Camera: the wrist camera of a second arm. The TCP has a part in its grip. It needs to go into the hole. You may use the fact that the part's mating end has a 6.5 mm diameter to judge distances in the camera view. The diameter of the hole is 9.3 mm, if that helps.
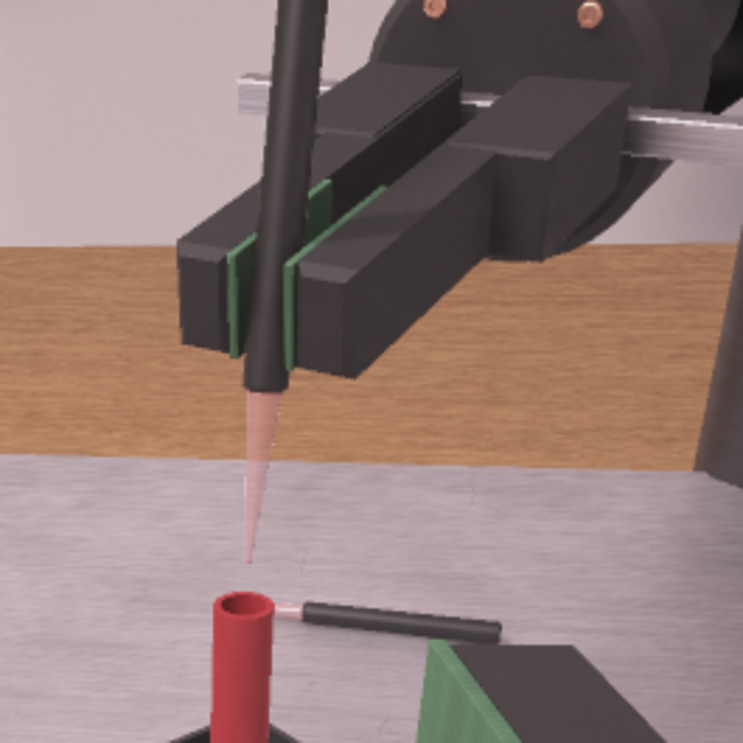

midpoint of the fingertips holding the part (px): (259, 313)
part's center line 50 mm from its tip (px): (274, 295)
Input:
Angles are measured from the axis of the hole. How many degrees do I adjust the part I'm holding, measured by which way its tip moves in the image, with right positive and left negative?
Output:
4°
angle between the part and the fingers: 68°
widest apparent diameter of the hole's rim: 47 px
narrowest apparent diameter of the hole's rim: 21 px
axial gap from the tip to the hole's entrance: 8.7 mm
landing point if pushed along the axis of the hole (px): (246, 602)
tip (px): (247, 562)
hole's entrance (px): (243, 604)
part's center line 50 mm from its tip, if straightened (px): (256, 305)
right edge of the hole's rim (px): (267, 605)
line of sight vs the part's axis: 78°
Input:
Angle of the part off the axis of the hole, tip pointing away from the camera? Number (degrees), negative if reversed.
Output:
-13
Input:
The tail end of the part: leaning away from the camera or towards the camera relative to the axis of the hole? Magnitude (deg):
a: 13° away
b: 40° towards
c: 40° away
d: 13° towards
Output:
a
